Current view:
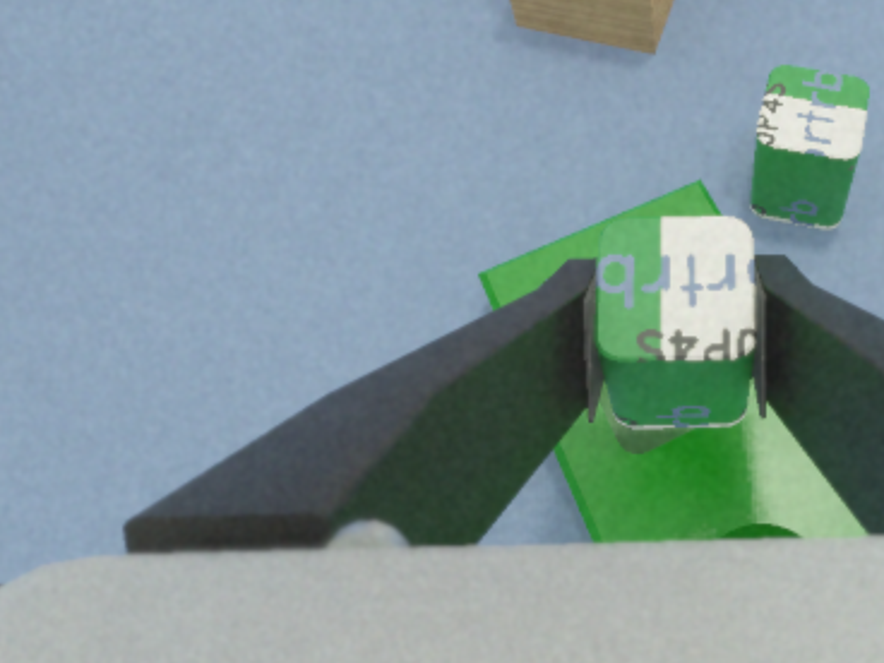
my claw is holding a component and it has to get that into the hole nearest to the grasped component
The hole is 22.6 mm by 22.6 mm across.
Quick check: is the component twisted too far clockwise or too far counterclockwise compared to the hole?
clockwise
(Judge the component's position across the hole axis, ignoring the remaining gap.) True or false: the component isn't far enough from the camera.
True
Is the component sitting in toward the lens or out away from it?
in
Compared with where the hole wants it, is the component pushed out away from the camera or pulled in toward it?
Pulled in
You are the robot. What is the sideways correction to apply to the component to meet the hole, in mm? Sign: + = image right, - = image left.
-4 mm
